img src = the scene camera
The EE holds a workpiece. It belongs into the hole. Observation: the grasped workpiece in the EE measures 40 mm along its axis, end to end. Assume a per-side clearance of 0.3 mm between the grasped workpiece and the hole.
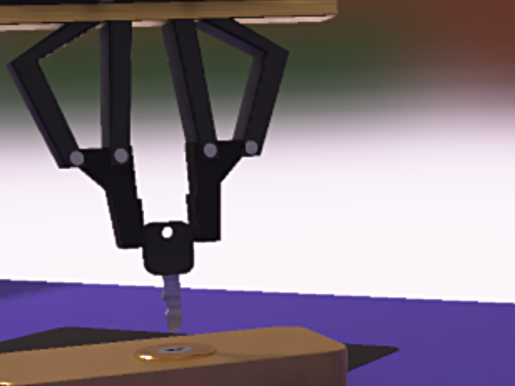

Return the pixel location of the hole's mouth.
(174, 349)
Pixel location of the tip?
(172, 331)
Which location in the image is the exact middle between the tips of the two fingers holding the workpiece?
(168, 244)
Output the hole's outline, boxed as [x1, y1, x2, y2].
[164, 348, 185, 351]
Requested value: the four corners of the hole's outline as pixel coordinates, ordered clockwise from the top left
(164, 350), (183, 348), (185, 349), (165, 351)
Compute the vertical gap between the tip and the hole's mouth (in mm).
6 mm
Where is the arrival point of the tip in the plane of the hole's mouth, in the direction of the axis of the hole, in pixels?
(174, 349)
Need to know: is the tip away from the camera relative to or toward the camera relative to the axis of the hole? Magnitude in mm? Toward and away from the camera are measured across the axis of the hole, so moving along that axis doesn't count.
Unclear from this view: somewhere between 5 mm toward and 10 mm away. I'd look again from closer, or from another side.
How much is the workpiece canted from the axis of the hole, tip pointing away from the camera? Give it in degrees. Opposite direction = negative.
2
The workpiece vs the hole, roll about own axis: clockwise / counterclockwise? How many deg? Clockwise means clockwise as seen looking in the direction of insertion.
Unclear from this view: probably between 29 degrees clockwise and 12 degrees counterclockwise. I'd look again from closer, or from another side.
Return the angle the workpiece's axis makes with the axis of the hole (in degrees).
3 degrees
